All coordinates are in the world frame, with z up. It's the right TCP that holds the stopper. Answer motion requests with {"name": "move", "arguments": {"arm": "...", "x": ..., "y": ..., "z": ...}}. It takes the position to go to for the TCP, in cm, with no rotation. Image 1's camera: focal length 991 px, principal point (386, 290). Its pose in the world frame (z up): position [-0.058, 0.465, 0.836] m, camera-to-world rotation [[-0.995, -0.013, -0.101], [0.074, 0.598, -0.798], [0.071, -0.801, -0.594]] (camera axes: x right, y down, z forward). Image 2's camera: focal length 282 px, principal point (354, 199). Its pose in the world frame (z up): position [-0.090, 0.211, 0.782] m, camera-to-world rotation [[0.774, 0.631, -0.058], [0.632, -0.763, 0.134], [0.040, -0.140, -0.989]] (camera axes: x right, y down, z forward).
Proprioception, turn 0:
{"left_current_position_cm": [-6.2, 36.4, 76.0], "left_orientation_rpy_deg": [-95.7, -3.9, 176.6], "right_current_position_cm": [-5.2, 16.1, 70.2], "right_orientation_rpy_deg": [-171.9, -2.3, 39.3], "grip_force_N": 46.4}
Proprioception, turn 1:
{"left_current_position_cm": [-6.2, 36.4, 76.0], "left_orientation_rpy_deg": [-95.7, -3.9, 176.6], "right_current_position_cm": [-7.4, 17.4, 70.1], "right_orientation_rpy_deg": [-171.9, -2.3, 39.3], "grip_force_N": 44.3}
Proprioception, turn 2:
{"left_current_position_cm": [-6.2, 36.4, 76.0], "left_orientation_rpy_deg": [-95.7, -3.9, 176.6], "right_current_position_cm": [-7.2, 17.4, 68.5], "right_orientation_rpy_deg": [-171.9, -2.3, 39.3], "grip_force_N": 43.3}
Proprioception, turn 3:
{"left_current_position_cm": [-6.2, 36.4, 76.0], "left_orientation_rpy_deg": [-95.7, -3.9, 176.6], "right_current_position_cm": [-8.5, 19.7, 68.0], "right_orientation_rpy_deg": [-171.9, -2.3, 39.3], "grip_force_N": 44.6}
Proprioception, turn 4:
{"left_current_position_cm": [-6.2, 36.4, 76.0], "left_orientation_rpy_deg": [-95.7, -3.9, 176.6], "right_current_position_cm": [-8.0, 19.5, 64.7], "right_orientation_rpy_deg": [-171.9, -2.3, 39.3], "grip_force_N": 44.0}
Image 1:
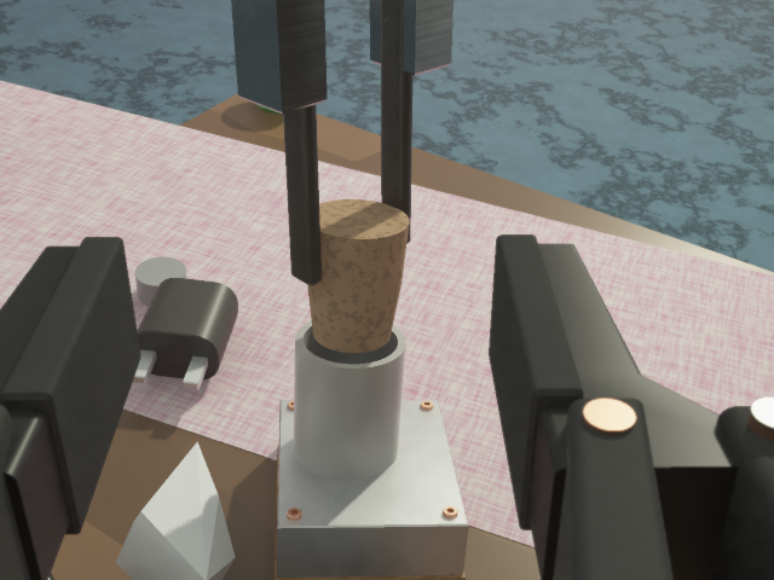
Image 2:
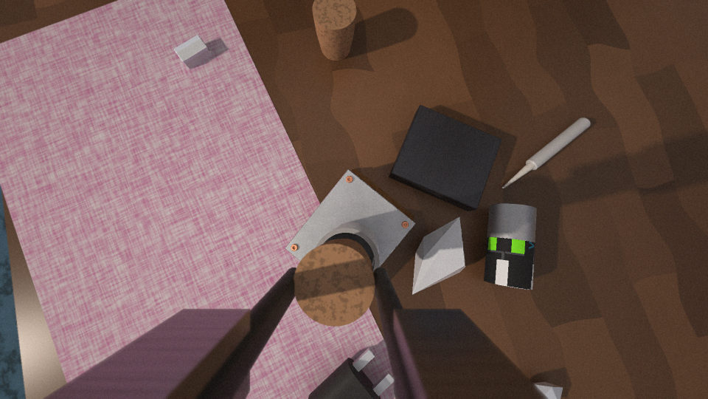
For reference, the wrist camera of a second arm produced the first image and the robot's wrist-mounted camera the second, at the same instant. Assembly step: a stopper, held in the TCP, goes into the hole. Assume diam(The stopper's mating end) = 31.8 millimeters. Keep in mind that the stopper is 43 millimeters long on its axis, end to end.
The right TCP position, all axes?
[-8.0, 19.5, 64.7]
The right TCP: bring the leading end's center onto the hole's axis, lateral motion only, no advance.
{"name": "move", "arguments": {"arm": "right", "x": -8.0, "y": 19.5, "z": 64.7}}
